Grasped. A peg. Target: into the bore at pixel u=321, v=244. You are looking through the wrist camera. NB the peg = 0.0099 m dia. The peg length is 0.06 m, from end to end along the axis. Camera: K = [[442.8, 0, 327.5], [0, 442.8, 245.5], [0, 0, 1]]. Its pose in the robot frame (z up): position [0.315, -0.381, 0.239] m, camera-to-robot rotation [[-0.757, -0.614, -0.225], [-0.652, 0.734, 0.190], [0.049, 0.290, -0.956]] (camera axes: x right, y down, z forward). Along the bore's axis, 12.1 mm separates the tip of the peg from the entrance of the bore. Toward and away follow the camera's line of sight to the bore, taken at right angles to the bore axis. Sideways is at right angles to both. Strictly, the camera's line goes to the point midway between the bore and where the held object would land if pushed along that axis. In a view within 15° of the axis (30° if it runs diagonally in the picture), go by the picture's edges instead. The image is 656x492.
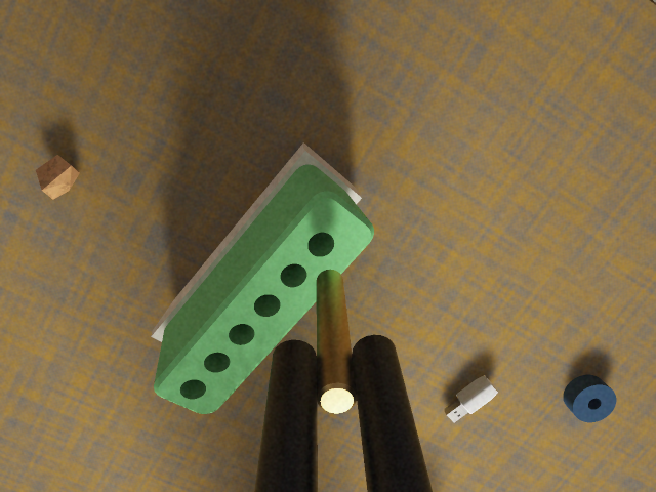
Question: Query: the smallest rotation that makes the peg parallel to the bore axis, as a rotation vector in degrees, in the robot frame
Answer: [7, -8, 2]
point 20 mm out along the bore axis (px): (332, 269)
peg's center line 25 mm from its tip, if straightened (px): (347, 318)
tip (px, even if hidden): (329, 280)
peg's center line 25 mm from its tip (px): (332, 319)

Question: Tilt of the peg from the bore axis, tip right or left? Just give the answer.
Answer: right

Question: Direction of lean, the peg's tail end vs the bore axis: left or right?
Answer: left

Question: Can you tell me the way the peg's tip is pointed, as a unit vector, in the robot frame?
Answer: [0.08, -0.12, -0.99]
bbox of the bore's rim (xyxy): [307, 232, 334, 256]

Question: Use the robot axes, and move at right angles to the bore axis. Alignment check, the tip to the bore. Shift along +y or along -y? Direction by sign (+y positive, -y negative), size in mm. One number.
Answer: -6.1
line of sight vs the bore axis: 27.6°
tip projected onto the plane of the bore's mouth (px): (323, 264)

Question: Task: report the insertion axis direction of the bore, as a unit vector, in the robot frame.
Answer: [0.22, 0.00, -0.98]

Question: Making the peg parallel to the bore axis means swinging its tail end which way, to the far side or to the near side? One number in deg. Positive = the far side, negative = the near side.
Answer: 4.3

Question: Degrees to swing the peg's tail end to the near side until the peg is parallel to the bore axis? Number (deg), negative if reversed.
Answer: -4.3
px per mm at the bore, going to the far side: 2.3

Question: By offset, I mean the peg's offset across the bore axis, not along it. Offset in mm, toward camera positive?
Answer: -8.4 mm
